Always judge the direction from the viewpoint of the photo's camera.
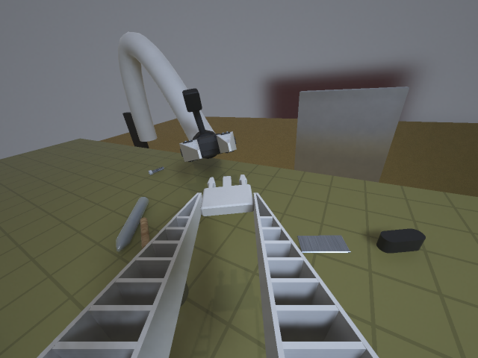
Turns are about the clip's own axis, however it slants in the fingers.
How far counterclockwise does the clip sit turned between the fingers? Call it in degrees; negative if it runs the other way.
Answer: 4
